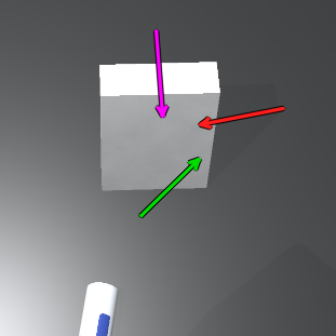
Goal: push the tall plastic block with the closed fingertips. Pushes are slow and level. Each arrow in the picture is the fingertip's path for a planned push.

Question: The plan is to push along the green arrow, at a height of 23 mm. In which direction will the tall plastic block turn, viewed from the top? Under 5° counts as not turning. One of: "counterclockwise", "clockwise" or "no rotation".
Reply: counterclockwise
